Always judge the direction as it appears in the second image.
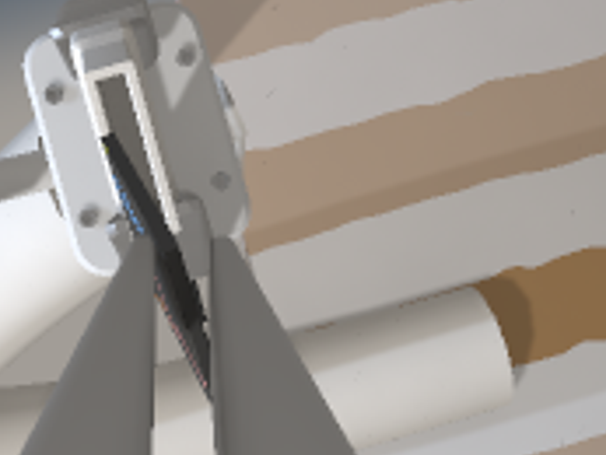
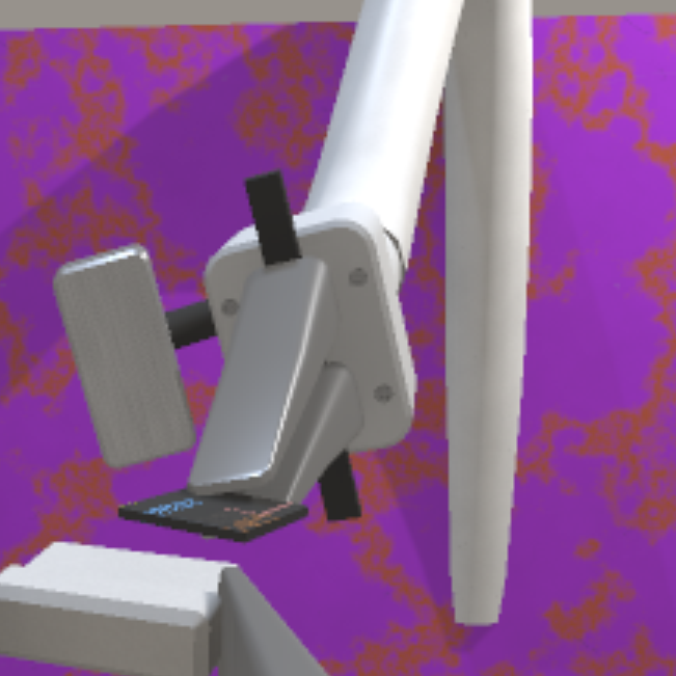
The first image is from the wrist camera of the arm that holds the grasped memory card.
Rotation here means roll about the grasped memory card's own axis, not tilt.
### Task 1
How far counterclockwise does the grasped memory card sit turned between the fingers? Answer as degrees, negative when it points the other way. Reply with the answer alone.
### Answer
-15

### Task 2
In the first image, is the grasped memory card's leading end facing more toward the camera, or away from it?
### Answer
away

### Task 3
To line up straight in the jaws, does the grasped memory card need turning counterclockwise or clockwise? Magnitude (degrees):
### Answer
15° counterclockwise
